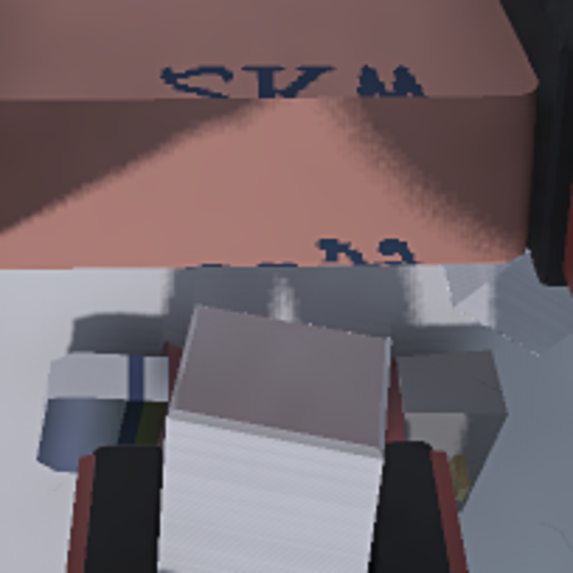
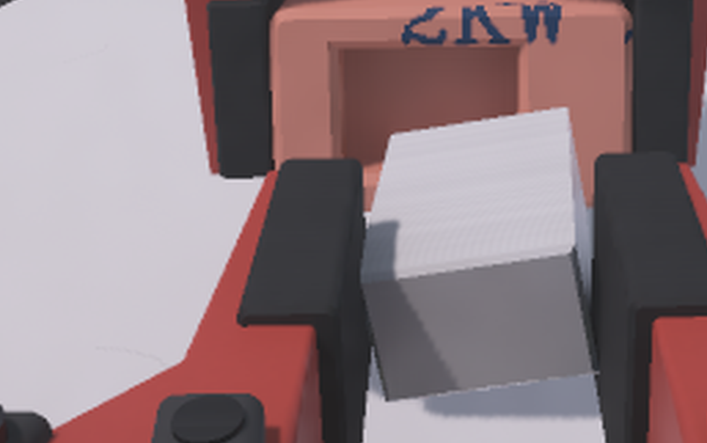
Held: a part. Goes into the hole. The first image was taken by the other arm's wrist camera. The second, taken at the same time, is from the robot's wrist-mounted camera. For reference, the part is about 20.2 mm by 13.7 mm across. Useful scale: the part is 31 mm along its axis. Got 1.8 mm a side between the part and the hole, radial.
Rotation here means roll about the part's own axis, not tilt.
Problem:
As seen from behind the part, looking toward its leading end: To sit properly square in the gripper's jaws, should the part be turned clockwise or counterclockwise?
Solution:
Clockwise

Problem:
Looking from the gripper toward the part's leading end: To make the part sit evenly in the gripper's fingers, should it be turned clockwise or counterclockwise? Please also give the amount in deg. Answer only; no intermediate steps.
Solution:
Clockwise, 10°

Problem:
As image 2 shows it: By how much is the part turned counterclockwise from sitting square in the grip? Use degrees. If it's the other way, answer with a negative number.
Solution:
+10

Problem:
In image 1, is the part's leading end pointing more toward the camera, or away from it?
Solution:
Toward
